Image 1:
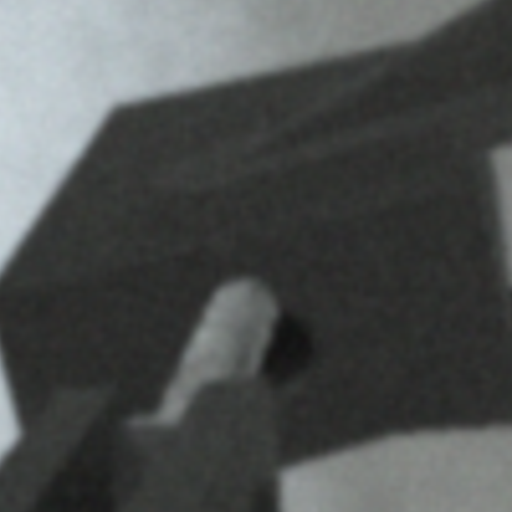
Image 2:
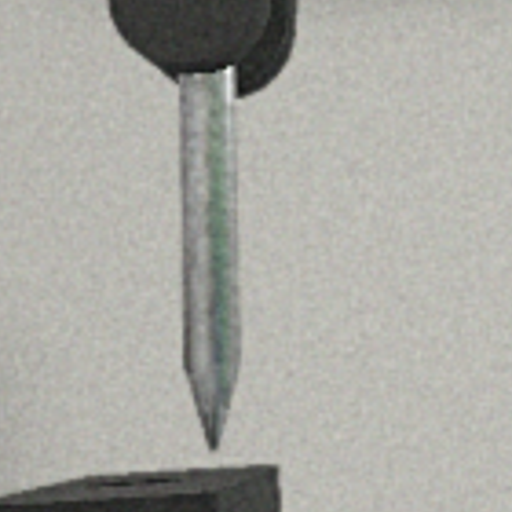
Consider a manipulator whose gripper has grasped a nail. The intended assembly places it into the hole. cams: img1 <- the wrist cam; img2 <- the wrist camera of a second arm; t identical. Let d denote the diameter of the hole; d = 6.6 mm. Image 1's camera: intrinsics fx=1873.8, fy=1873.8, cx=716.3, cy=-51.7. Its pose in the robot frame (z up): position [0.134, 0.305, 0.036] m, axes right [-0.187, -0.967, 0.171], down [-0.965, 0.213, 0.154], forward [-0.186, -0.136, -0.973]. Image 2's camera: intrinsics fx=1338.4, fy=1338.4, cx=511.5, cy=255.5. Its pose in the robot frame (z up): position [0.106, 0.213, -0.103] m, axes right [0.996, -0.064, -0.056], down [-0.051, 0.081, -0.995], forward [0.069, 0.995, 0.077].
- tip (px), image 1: (256, 280)
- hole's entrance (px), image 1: (272, 352)
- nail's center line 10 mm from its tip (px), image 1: (237, 326)
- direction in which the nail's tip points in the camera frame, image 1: [-0.10, -0.16, 0.98]
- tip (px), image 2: (213, 452)
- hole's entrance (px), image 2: (132, 483)
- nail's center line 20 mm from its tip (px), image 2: (209, 213)
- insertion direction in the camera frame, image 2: [0.06, 0.99, -0.10]
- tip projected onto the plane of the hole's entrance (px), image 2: (214, 478)
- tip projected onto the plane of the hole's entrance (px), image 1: (259, 271)

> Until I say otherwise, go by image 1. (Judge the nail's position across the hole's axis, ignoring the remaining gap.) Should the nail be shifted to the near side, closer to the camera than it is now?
No

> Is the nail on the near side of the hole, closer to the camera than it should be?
Yes

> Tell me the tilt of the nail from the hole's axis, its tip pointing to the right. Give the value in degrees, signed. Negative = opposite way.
3

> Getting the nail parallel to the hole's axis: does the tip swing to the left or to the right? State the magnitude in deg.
left, 3°

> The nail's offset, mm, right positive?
-2.5 mm
